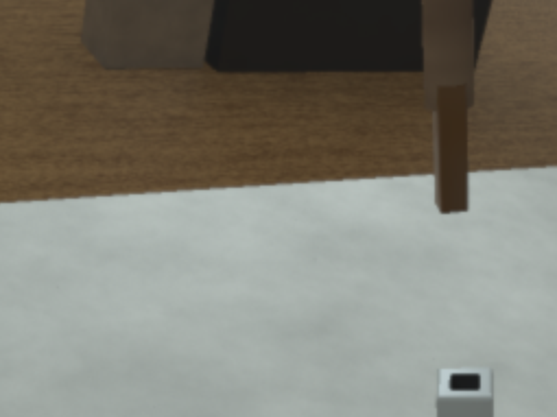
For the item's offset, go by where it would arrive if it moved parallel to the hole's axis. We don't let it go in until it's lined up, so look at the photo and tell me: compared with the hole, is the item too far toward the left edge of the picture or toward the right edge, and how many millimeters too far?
Toward the left edge, 1 mm
